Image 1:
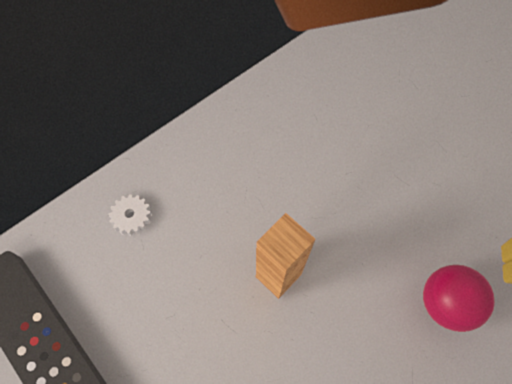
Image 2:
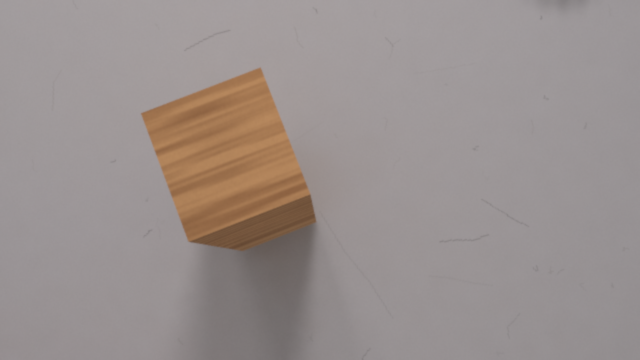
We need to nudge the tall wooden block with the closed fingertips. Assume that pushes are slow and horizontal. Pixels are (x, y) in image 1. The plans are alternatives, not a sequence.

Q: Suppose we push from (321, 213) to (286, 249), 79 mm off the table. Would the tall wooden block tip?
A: Yes.

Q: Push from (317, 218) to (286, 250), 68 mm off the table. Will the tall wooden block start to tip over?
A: Yes.
